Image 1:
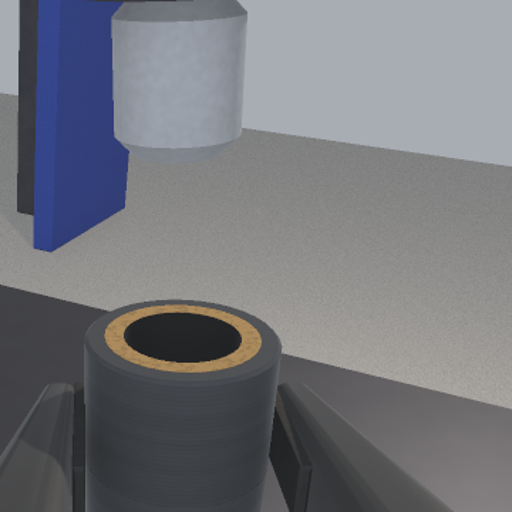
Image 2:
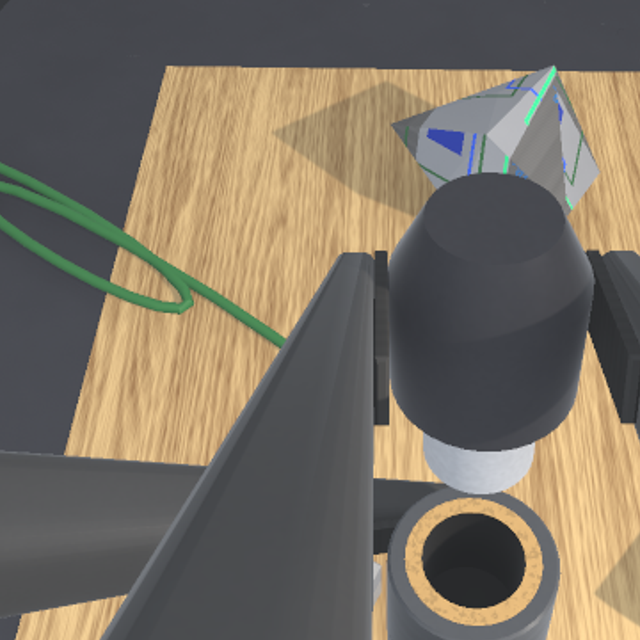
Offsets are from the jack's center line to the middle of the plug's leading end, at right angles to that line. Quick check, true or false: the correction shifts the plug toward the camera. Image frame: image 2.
True
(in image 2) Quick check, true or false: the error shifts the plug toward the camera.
False
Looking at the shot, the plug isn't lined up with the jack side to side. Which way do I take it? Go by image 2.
Right
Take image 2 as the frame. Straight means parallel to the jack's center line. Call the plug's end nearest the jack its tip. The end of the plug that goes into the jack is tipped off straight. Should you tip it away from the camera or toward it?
away
